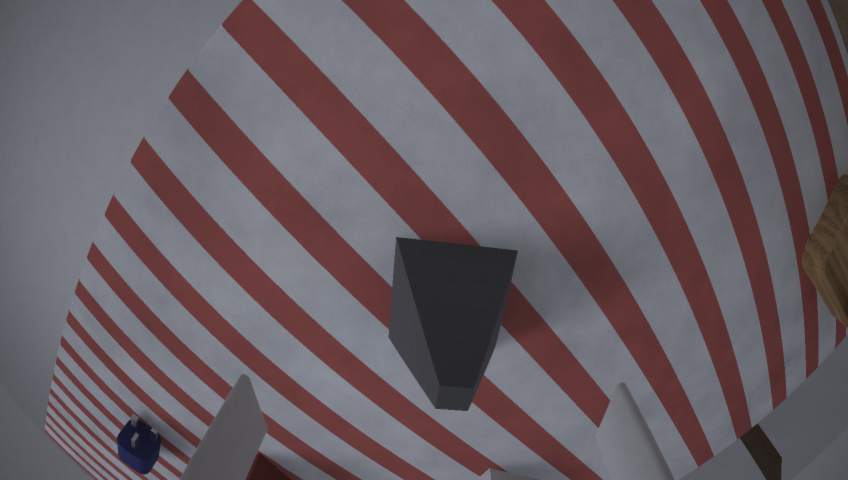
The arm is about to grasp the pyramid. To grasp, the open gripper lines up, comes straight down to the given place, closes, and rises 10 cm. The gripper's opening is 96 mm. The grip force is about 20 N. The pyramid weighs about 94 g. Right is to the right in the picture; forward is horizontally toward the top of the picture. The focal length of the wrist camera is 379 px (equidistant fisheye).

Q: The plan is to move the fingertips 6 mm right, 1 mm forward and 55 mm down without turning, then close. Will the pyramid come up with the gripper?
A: Yes

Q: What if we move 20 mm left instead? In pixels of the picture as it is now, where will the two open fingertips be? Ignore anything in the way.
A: (202, 394) and (538, 418)

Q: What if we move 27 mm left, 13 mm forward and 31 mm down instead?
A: (217, 302) and (502, 315)

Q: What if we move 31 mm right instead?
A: (365, 417) and (690, 398)

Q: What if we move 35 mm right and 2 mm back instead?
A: (381, 422) and (697, 400)
